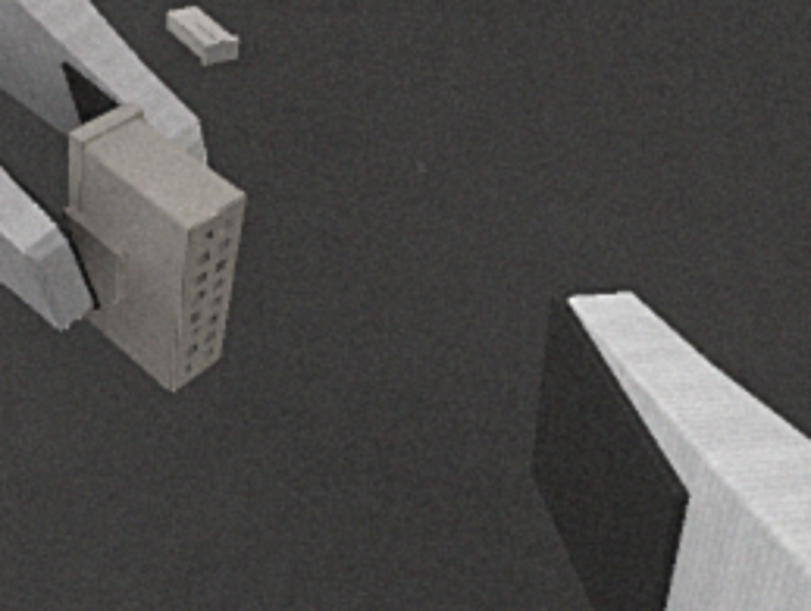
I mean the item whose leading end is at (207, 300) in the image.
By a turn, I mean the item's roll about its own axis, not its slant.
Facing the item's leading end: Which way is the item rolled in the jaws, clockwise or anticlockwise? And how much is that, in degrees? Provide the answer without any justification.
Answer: 16.8 degrees clockwise
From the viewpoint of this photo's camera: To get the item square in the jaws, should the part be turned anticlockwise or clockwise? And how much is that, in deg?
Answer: 16.8 degrees anticlockwise
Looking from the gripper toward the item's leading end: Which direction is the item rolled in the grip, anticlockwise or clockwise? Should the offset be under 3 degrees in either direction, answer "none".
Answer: Anticlockwise
